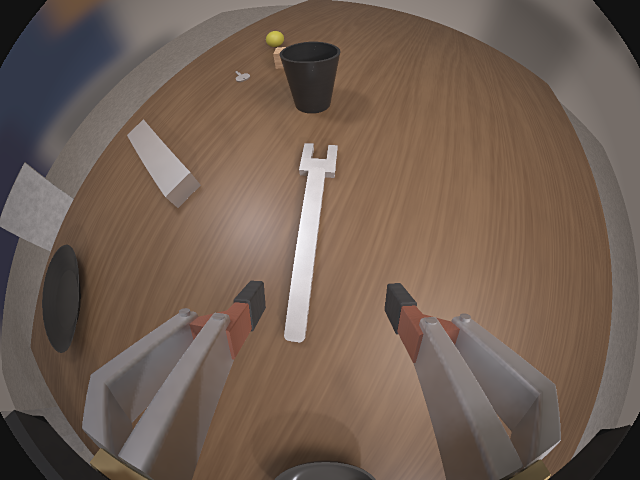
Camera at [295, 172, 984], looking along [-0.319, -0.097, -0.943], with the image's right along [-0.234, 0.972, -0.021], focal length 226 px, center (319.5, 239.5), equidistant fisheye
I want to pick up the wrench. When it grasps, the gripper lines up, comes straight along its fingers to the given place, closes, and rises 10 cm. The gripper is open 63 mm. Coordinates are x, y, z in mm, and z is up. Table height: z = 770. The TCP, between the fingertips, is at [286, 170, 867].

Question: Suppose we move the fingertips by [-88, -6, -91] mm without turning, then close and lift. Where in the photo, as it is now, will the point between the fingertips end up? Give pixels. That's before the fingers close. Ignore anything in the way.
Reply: [339, 217]

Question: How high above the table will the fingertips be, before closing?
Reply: 6 mm

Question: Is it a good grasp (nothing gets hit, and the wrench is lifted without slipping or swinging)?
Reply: No.
